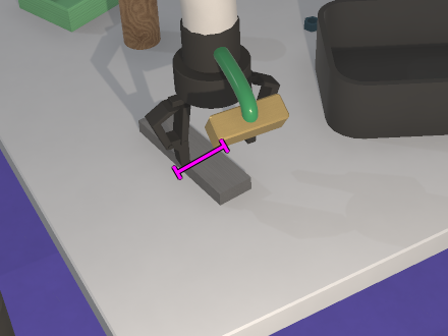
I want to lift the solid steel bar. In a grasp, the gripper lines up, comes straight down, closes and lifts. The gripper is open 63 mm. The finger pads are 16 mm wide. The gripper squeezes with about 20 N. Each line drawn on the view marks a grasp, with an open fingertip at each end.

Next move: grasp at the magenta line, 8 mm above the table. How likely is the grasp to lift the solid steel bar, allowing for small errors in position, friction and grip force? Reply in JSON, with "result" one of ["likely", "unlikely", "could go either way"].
{"result": "likely"}
